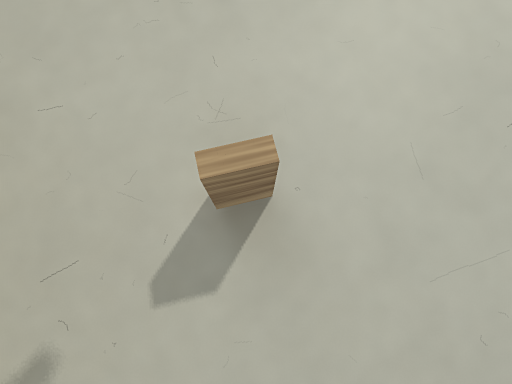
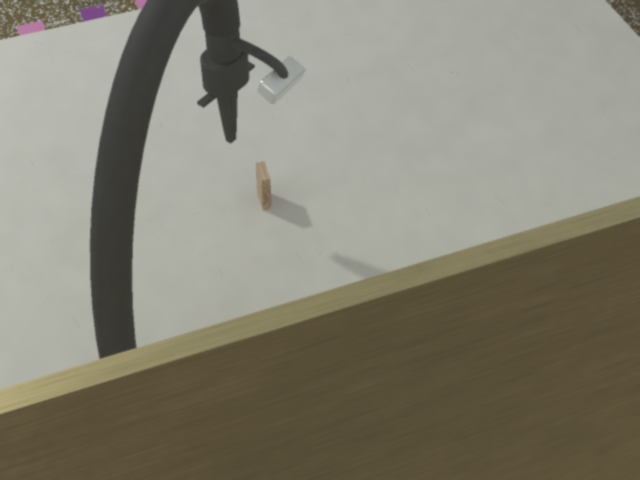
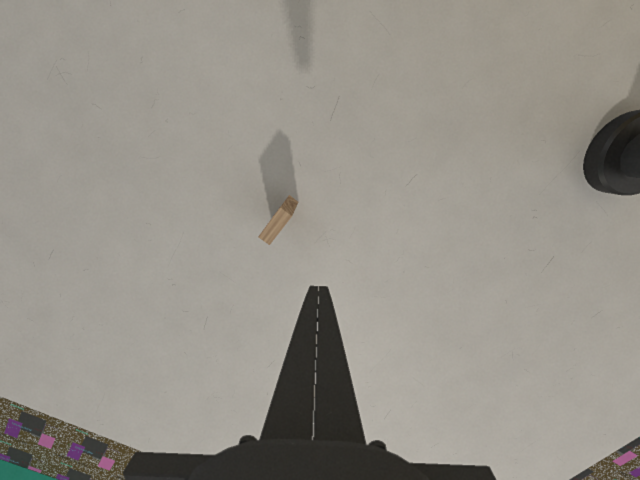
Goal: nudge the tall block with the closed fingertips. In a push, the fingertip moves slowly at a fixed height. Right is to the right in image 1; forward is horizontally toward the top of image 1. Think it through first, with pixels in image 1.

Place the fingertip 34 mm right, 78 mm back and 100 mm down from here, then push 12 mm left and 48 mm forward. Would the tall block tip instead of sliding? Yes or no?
Center of mass: (240, 178)
Path: (256, 232) to (234, 142)
The push is 58 mm up, and the edge of the base is 7 mm past the center of mass.
Tipping takes table friction over about 0.1, and most tables have more.
Answer: Yes
